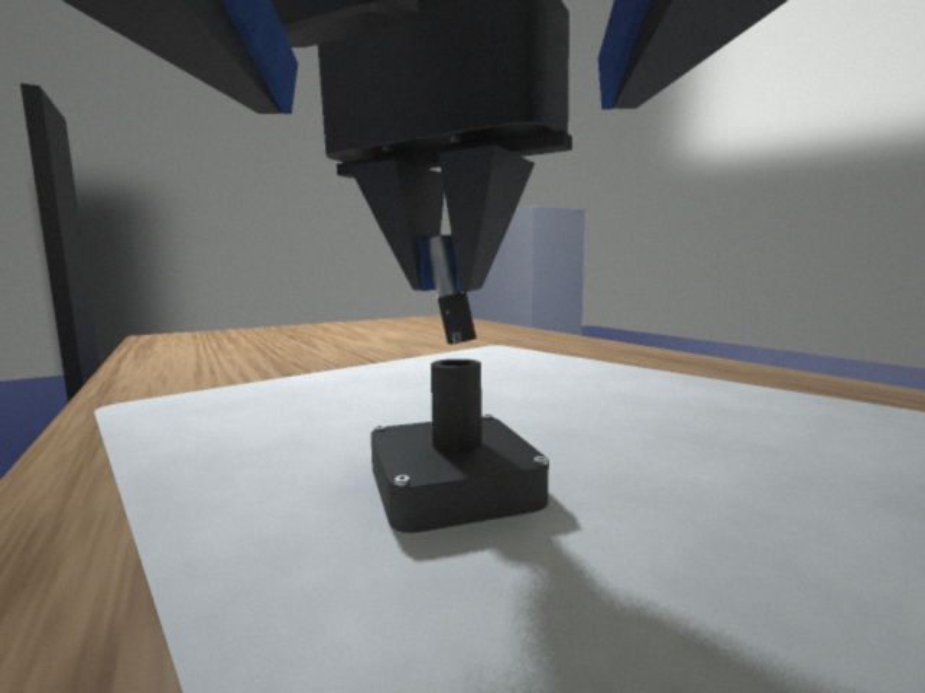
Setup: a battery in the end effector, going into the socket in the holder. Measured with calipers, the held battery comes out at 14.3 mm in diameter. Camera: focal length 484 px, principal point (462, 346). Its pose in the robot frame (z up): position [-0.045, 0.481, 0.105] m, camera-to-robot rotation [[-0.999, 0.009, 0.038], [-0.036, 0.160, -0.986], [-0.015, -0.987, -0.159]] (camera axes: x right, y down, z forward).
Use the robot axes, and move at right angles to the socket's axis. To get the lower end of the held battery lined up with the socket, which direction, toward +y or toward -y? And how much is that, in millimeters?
Hard to tell from this view: probably between 8.0 mm -y and 6.0 mm +y. A closer look or another angle would help.
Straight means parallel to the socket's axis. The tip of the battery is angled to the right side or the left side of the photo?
It is angled to the right side.
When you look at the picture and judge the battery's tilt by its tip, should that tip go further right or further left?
The tip should go further left.
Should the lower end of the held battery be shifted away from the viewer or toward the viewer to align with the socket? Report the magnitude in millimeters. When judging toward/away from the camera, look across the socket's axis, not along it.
Unclear from this view: somewhere between 6.0 mm toward and 10.0 mm away. A closer look or another angle would help.
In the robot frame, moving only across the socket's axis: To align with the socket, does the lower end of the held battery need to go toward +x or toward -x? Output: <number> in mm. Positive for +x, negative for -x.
3.1
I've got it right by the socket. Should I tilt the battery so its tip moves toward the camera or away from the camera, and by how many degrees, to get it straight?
Tip away from the camera, 6°
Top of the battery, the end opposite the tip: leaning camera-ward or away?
Away
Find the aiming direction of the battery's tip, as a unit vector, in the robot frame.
[-0.20, 0.10, -0.97]
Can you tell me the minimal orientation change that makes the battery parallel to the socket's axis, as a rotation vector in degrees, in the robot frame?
[-5, -12, 0]
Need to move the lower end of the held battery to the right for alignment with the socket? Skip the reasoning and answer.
No
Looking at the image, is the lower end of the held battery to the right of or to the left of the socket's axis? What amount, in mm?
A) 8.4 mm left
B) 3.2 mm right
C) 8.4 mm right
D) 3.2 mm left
B
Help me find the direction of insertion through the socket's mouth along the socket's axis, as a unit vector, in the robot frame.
[0.00, 0.00, -1.00]
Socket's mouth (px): (455, 362)
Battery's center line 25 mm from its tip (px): (450, 290)
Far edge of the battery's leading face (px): (462, 341)
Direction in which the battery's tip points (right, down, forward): [0.21, 0.98, 0.05]
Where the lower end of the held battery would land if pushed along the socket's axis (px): (462, 362)
